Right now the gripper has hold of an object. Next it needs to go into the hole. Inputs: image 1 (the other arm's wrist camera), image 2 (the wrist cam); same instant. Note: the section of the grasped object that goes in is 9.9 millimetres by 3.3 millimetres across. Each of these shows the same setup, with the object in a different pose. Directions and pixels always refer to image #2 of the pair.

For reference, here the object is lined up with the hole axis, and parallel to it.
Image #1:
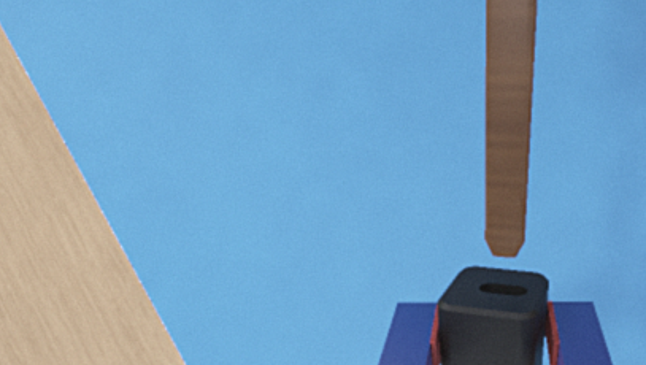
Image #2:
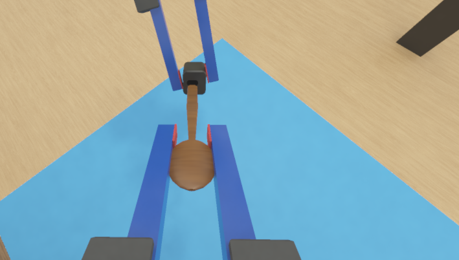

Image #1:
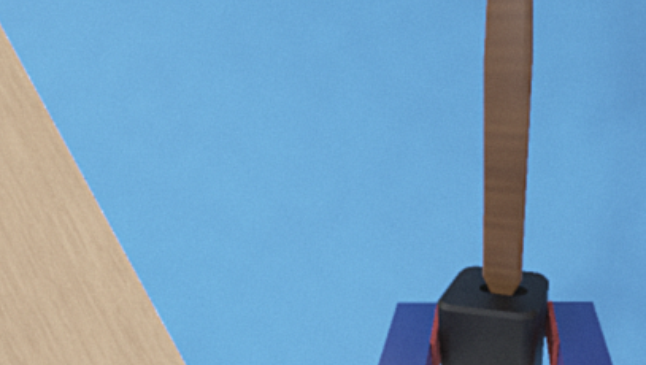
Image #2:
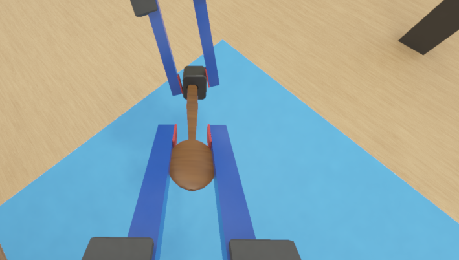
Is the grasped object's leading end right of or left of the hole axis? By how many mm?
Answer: left, 0.1 mm

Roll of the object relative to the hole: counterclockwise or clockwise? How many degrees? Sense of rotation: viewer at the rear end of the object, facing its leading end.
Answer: clockwise, 3°

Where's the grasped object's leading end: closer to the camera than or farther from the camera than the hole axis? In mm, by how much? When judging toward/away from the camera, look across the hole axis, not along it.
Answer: closer, 2.1 mm

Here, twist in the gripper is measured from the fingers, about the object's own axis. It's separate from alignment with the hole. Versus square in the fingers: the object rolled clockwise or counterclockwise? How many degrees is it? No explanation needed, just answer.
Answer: clockwise, 3°

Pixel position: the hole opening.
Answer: (192, 87)

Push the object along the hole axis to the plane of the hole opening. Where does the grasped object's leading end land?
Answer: (192, 85)

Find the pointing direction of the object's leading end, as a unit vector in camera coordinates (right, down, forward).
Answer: [0.02, -0.59, 0.81]
